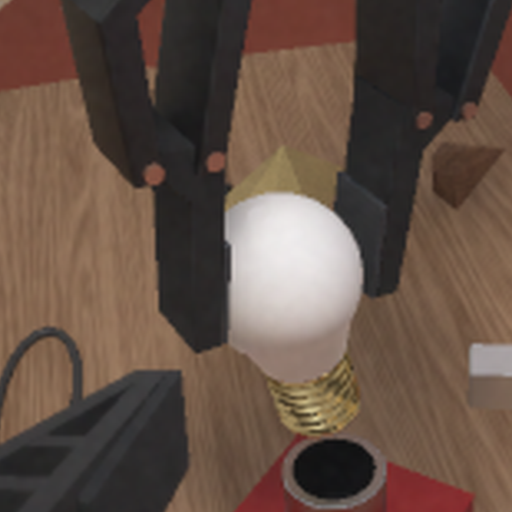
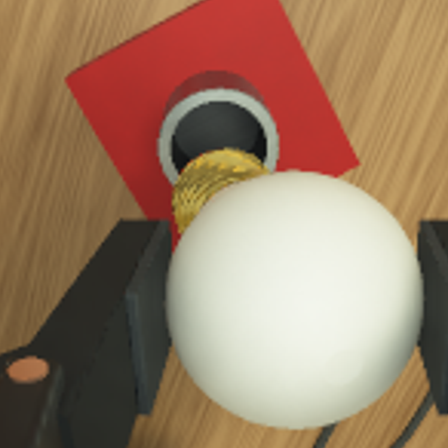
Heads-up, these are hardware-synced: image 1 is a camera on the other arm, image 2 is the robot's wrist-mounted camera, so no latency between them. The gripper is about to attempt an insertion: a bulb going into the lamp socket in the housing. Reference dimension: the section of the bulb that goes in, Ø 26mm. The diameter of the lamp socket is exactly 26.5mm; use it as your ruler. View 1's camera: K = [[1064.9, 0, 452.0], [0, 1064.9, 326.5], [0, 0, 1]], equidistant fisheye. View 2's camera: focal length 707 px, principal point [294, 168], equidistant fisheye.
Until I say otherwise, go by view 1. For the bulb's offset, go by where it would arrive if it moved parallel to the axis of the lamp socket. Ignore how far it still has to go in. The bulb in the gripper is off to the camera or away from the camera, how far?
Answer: Away from the camera, 5.3 mm.
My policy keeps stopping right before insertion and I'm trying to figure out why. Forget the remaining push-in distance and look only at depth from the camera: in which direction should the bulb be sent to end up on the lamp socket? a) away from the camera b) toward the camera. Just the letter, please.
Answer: b
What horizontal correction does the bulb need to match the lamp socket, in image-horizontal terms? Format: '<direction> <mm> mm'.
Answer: right 2.8 mm
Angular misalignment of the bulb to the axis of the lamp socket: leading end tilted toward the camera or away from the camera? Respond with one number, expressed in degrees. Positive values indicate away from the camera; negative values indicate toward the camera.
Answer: 5
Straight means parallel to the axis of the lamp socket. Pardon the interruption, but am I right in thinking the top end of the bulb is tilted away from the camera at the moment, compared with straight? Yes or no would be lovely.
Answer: No
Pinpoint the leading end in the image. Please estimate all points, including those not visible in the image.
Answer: [320, 406]
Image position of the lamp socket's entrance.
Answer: [333, 468]
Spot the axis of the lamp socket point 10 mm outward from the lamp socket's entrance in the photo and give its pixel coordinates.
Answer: [332, 446]
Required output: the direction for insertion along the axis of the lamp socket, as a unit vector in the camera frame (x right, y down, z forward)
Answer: [-0.04, 0.77, 0.64]
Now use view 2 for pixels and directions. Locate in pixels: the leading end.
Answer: [221, 197]
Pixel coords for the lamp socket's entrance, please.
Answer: [219, 148]
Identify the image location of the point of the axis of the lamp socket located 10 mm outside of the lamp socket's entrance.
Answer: [220, 159]
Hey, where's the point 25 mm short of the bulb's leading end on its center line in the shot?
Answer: [249, 236]
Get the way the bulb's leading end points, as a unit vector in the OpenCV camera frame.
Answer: [-0.32, -0.29, 0.90]
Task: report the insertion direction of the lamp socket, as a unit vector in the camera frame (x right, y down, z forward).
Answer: [-0.14, -0.30, 0.94]
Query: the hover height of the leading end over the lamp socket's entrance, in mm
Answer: 22.4
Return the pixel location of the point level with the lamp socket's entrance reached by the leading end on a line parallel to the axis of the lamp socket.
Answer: [218, 169]
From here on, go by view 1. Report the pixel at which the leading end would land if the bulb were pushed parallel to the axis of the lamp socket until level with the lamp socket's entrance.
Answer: [324, 456]
